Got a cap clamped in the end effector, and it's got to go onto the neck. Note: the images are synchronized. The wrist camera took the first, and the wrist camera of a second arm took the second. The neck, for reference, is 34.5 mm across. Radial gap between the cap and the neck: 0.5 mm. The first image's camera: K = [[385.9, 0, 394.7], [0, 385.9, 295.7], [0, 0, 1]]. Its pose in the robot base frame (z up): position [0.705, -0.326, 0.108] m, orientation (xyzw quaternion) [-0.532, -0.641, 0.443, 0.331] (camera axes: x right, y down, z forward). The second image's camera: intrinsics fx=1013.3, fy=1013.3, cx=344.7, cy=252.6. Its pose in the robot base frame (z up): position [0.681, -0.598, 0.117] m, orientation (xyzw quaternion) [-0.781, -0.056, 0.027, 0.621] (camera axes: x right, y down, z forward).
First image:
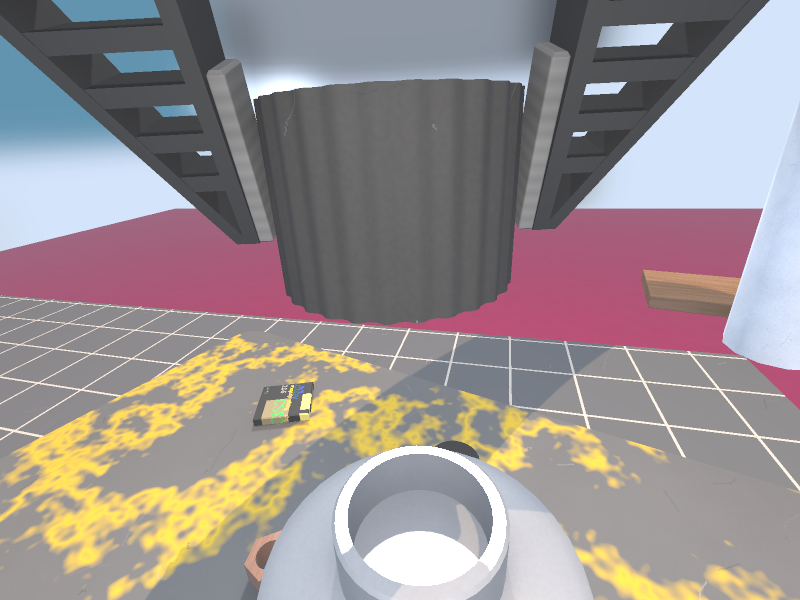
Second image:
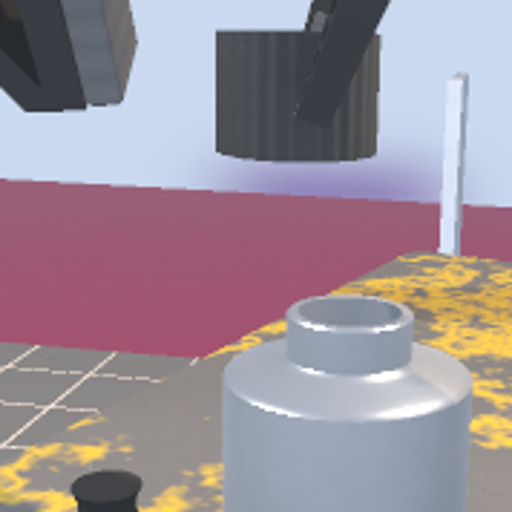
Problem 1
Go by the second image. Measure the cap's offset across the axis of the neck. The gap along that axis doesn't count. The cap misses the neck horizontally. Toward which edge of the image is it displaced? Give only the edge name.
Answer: left
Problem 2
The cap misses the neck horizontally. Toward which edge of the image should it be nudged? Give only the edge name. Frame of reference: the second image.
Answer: right
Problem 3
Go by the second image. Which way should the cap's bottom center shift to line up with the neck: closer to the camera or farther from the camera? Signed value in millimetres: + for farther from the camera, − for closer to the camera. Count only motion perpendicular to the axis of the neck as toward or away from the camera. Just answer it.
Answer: 3.5
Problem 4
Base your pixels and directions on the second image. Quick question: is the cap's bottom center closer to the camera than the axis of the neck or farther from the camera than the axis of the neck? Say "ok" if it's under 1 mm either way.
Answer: Closer
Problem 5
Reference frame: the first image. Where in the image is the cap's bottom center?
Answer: [397, 274]
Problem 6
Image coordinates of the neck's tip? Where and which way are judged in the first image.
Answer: [419, 508]
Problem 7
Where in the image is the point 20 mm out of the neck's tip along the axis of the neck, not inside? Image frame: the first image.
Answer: [416, 428]
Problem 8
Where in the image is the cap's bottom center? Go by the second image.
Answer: [296, 151]
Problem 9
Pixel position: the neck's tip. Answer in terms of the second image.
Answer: [350, 311]
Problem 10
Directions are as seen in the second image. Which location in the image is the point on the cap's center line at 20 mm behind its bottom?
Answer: [298, 72]
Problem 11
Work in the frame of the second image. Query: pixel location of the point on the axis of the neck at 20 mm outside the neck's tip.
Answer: [352, 238]
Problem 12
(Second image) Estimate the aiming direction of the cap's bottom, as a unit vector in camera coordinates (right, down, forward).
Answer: [-0.03, 0.97, 0.23]
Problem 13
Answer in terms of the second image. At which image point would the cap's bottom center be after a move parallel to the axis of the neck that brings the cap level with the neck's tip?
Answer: [294, 313]
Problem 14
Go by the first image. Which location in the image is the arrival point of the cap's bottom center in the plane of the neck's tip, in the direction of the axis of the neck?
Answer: [405, 450]
